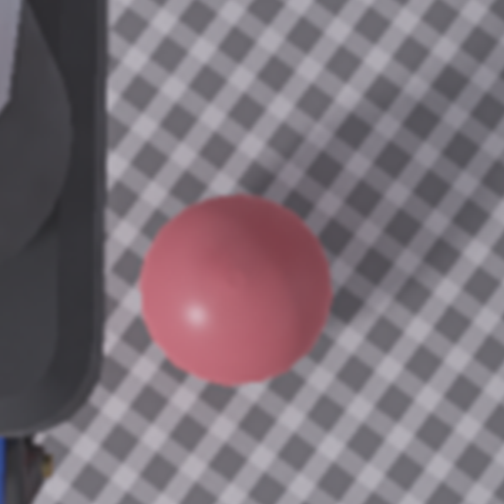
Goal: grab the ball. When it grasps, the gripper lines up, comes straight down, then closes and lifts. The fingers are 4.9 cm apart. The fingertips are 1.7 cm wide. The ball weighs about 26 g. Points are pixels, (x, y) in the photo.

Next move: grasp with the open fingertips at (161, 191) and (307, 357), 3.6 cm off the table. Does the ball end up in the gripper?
No
